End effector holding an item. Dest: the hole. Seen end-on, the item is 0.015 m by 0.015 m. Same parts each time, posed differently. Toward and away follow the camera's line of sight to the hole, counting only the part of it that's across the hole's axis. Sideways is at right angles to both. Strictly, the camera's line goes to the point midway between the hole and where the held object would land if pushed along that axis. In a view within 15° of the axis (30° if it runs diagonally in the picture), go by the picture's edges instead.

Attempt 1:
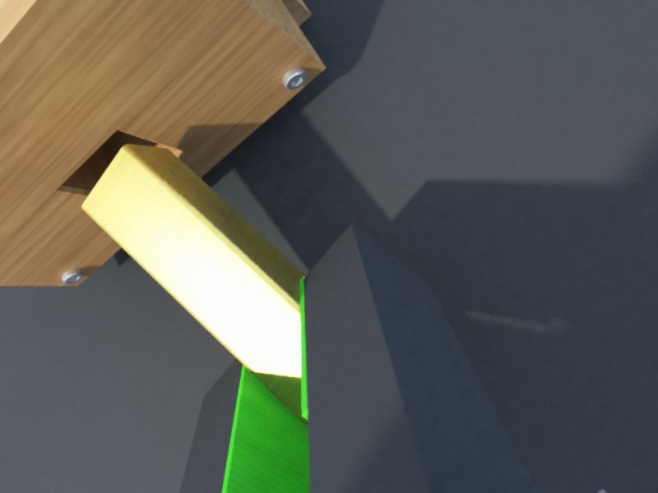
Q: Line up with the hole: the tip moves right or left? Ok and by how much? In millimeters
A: 0.0 mm
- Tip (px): [127, 177]

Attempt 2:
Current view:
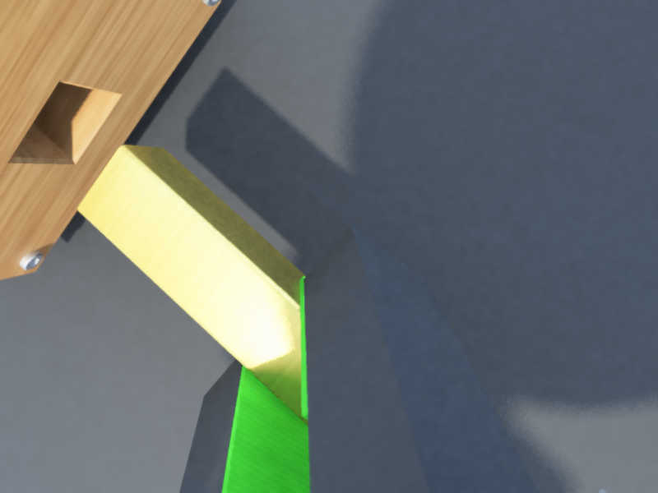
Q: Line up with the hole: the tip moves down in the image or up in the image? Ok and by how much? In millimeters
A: 0.1 mm up
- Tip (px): [123, 177]

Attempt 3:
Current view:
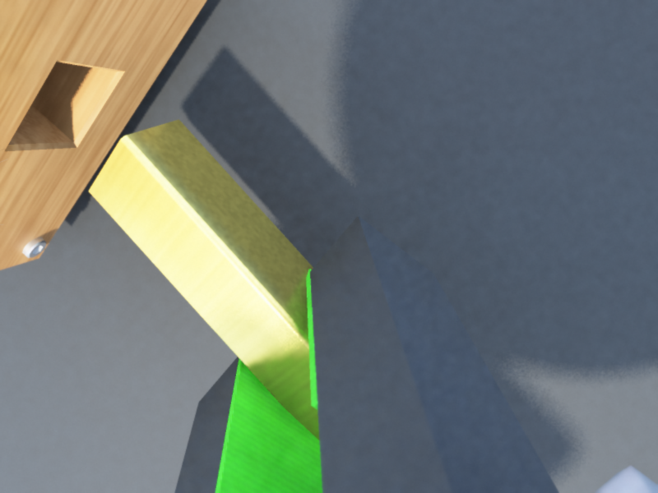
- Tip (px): [135, 155]

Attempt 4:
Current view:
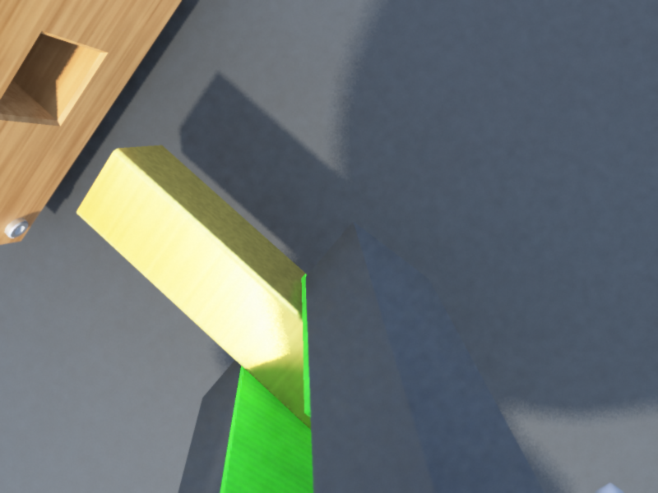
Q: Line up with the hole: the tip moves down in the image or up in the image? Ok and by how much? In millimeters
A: 4.3 mm up
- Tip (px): [121, 178]

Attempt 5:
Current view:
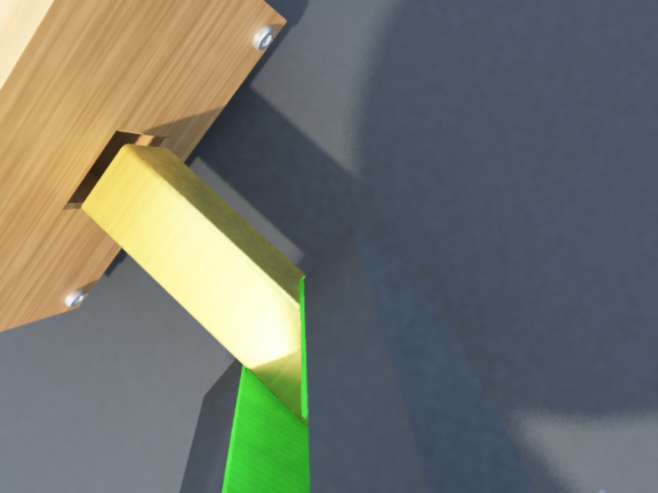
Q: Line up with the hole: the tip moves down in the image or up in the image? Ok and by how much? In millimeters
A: 0.0 mm
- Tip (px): [127, 177]

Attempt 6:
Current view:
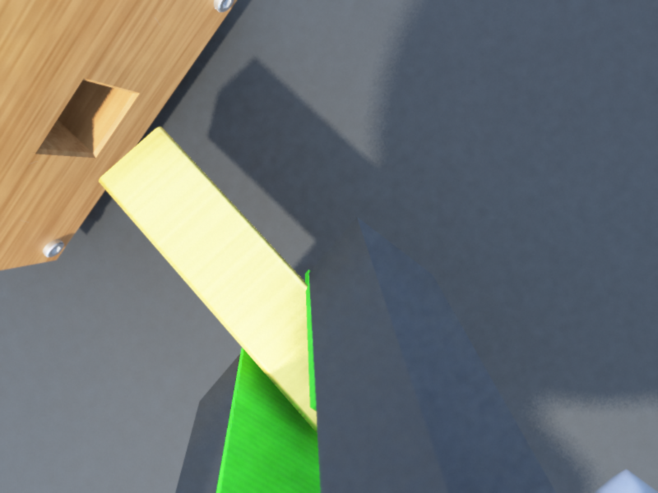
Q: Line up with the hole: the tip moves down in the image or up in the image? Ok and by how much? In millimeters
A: 0.9 mm down
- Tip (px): [144, 166]

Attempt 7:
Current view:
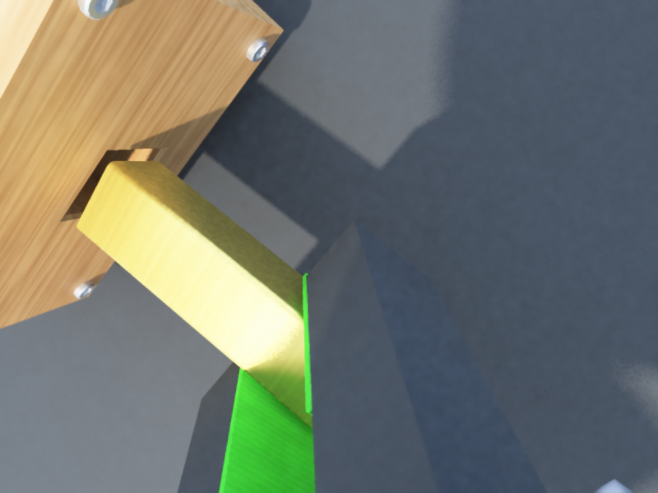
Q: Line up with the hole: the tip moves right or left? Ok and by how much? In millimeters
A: 0.9 mm right
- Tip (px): [119, 193]

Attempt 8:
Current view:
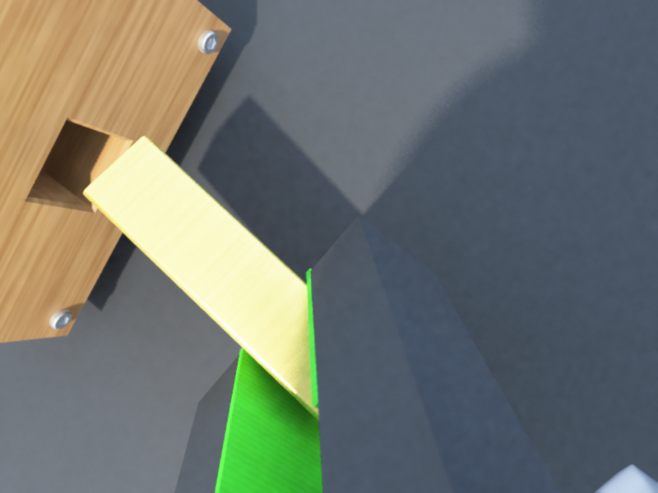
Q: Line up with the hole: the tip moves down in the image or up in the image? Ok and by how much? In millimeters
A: 3.7 mm down
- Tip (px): [127, 177]
